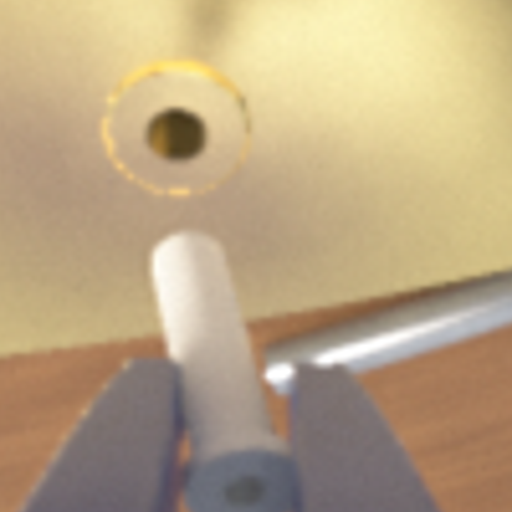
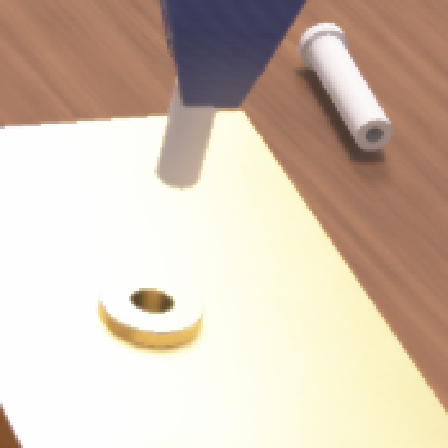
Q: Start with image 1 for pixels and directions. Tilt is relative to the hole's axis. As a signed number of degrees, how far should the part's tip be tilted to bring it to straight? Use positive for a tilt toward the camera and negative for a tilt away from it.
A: +2°

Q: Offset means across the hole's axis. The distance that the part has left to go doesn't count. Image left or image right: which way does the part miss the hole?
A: Image right

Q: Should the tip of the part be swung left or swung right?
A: It should be swung right.

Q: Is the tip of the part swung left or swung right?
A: It's swung left.
